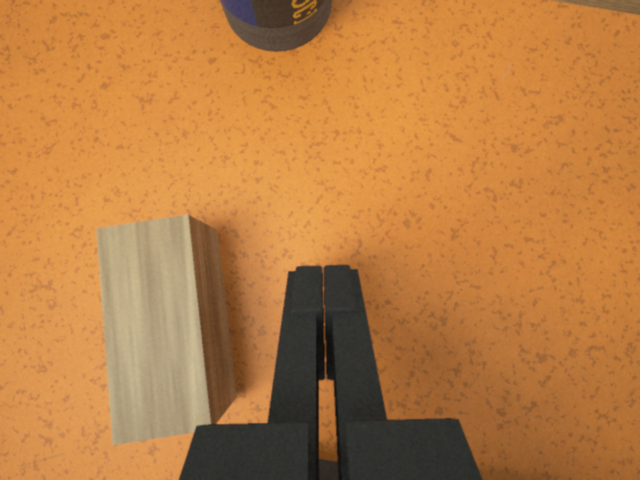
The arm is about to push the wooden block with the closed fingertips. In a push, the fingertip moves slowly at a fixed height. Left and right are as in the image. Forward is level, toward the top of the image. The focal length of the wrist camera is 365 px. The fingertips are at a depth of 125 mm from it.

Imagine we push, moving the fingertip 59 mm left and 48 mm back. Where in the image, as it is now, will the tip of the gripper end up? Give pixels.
(145, 446)

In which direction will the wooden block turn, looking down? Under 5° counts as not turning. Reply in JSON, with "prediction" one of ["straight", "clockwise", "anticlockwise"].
{"prediction": "clockwise"}

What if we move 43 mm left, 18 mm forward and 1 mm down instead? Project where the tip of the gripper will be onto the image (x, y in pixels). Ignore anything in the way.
(203, 246)

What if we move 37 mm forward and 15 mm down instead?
(324, 202)
